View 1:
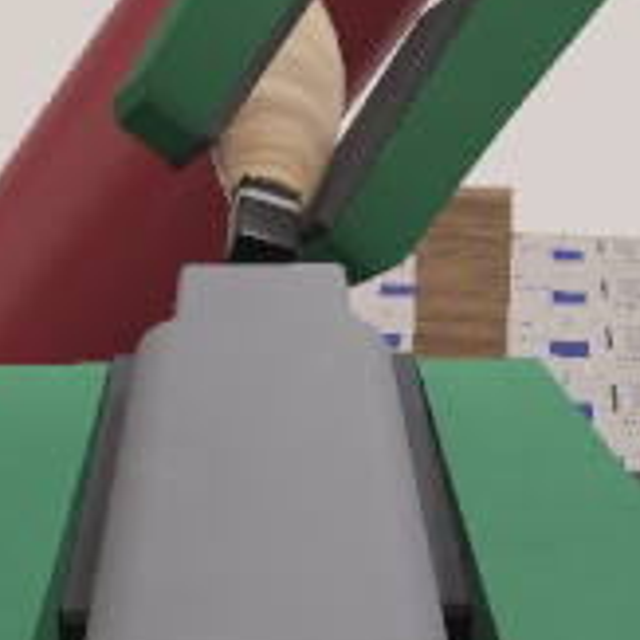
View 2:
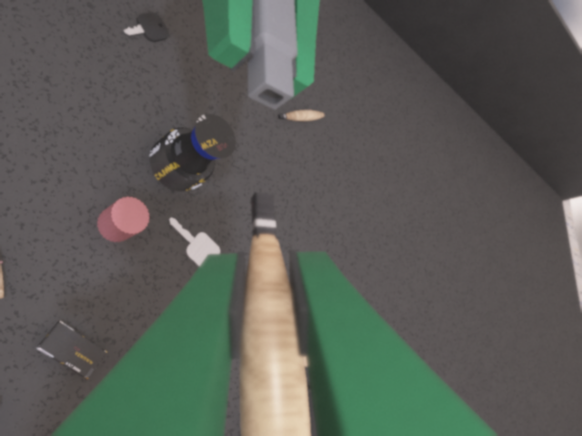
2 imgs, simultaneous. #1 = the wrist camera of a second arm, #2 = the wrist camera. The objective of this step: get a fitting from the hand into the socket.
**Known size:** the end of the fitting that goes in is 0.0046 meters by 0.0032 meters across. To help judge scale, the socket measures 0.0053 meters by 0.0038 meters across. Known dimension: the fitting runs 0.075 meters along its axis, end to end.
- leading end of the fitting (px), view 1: (262, 260)
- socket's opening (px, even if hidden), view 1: (263, 326)
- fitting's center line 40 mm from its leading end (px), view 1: (274, 80)
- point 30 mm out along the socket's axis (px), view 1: (261, 177)
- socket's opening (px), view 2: (271, 97)
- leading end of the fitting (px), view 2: (262, 196)
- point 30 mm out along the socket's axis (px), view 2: (275, 214)
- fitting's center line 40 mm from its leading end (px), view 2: (273, 387)
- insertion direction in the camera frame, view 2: [-0.05, -0.93, 0.36]
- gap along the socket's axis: 24.3 mm
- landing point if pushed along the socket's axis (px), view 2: (260, 105)
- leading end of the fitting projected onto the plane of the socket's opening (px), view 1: (263, 399)
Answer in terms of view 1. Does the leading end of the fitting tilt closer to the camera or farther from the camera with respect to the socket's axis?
farther
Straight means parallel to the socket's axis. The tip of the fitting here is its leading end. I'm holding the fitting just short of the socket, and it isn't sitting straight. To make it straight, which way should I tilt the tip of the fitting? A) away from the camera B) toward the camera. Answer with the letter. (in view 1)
B
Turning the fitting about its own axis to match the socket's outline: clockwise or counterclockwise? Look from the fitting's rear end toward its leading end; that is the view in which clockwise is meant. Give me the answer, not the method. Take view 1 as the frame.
clockwise
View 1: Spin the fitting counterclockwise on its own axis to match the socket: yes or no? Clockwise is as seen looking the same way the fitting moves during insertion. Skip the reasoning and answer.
no
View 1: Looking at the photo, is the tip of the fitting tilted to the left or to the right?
To the left.
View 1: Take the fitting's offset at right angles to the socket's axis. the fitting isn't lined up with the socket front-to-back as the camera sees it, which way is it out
back, away from the camera
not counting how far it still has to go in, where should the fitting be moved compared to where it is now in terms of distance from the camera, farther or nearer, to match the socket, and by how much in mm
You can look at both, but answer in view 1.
nearer, 4.2 mm
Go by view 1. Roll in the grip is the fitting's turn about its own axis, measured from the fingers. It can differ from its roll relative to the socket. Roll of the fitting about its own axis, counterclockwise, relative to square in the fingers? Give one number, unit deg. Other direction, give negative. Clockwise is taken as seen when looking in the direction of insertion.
-20
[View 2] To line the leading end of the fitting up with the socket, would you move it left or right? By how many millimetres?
right, 2.7 mm
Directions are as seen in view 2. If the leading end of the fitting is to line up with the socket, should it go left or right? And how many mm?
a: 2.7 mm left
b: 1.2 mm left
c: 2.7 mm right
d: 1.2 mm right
c
